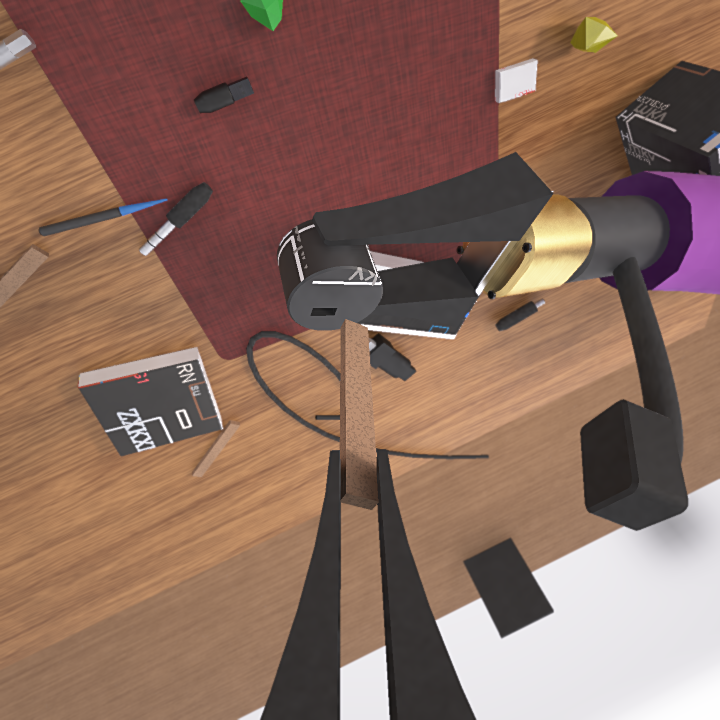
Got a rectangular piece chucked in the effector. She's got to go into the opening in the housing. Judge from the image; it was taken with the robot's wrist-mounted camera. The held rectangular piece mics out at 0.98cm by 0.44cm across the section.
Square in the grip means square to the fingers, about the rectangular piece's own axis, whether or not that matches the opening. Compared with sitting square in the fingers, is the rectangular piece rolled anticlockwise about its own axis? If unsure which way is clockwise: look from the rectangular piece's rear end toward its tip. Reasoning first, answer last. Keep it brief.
Across its tip, its midline runs from (343, 323) to (365, 331)
Square in the fingers, that would run from (341, 327) to (366, 327)
So it's rolled about 26° clockwise
So: No
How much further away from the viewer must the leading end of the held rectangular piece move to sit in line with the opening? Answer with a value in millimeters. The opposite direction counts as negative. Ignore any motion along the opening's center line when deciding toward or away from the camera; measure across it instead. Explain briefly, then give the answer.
Tip at (354, 327), opening at (323, 311)
Gap along the axis ≈ 12.7 mm
Pushed straight in, it lands at (347, 302)
Its miss has a component of 2.5 px toward the viewer
Scale that way ≈ 1.48 px/mm
Offset = 2.5 / 1.48 = 1.7 mm
So: 1.7
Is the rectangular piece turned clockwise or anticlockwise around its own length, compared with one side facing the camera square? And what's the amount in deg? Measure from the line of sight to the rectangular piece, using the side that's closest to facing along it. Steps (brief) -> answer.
Across its tip, its midline runs from (343, 323) to (365, 331)
Square to the camera, that would run from (341, 327) to (366, 326)
So it's rolled about 27° clockwise
So: Clockwise, 27 degrees
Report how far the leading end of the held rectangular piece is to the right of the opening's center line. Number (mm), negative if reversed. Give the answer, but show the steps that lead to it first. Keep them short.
Tip at (354, 327), opening at (323, 311)
Gap along the axis ≈ 12.7 mm
Pushed straight in, it lands at (347, 302)
Its miss has a component of 24.7 px to the right
Scale that way ≈ 2.43 px/mm
Offset = 24.7 / 2.43 = 10.2 mm
So: 10.2
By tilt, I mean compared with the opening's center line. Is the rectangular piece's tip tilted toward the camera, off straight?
No.
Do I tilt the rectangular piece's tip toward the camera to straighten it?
Yes.
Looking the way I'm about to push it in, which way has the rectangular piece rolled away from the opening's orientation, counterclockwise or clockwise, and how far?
Clockwise, 11°.
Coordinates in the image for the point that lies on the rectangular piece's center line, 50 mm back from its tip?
(357, 422)
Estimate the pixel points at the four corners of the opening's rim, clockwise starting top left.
(312, 307), (337, 307), (334, 315), (310, 315)
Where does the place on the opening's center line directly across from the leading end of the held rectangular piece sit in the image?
(330, 336)
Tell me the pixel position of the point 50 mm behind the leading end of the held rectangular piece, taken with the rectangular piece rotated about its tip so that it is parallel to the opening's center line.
(388, 443)
